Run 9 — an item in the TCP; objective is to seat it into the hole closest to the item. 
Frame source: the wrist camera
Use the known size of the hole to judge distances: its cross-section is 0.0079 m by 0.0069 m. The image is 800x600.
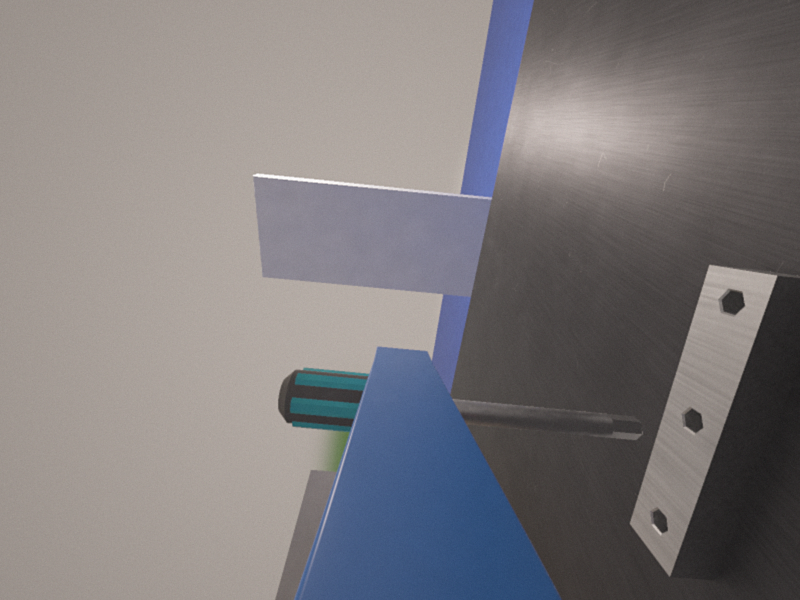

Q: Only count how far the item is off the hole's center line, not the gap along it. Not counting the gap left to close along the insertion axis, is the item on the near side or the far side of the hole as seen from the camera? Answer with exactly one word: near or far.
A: far
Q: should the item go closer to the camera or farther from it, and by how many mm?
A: closer to the camera, 2.8 mm
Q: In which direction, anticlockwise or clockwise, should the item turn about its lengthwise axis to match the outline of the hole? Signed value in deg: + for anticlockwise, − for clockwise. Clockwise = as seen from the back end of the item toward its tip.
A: -2.7
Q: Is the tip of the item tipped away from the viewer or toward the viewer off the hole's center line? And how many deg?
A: 0.0°
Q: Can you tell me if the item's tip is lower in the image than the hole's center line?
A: yes
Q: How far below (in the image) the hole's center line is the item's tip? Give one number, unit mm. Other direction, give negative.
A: +4.0
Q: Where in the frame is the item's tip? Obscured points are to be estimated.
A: (635, 428)
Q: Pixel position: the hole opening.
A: (692, 420)
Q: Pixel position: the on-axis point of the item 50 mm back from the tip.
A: (488, 414)
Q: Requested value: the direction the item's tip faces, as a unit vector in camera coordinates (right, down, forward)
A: [0.99, 0.10, 0.02]
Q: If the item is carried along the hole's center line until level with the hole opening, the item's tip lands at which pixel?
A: (686, 432)
